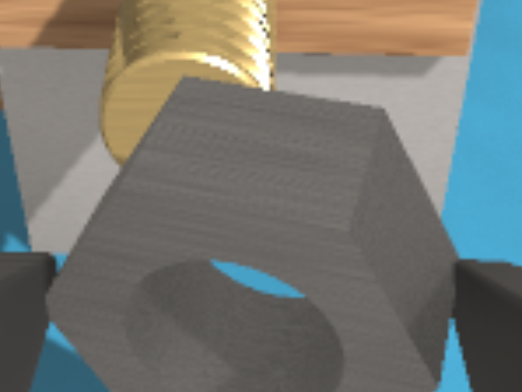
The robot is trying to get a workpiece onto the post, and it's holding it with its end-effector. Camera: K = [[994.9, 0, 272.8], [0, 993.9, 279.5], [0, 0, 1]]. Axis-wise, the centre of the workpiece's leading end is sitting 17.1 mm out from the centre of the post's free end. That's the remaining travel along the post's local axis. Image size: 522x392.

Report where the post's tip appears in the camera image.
x=186, y=130

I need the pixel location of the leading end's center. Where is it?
x=277, y=224

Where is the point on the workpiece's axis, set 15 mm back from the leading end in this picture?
x=245, y=310

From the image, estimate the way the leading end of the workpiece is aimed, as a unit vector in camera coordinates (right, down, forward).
[0.24, -0.68, 0.69]

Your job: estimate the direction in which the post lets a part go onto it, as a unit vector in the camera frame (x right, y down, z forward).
[0.00, -0.70, 0.72]

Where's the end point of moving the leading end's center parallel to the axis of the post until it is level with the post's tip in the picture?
x=277, y=140

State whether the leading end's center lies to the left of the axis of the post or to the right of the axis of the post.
Right

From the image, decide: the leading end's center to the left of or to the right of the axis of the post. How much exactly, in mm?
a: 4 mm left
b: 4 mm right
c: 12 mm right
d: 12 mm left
c

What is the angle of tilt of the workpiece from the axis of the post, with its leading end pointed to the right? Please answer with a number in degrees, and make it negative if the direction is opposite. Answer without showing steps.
14

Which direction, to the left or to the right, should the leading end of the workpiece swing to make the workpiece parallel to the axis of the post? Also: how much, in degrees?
Left, 14°
